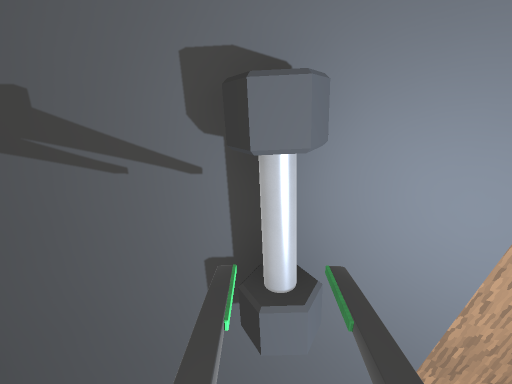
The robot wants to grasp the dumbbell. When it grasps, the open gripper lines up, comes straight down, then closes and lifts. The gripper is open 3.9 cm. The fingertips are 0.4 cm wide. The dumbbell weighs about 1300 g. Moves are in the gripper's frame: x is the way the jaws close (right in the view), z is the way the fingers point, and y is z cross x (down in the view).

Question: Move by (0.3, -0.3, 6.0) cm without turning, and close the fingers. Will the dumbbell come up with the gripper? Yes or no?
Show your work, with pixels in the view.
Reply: Open fingertips: (248, 210) and (307, 210)
Their height above the table: 3.3 cm
Way in: clear.
The fingers overlap it by 0.6 cm from their tips.
They meet a corner or a slope.
That's too steep for friction to hold.
Answer: No

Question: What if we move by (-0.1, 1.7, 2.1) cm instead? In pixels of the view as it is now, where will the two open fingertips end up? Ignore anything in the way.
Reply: (237, 272) and (310, 273)

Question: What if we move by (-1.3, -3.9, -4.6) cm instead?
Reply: (158, 236) and (330, 237)

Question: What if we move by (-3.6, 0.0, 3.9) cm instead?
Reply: (181, 228) and (247, 229)

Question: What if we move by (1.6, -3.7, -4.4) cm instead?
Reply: (287, 241) and (453, 242)

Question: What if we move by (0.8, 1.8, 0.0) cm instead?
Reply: (253, 302) and (338, 303)

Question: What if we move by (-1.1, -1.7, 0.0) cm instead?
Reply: (208, 232) and (301, 233)
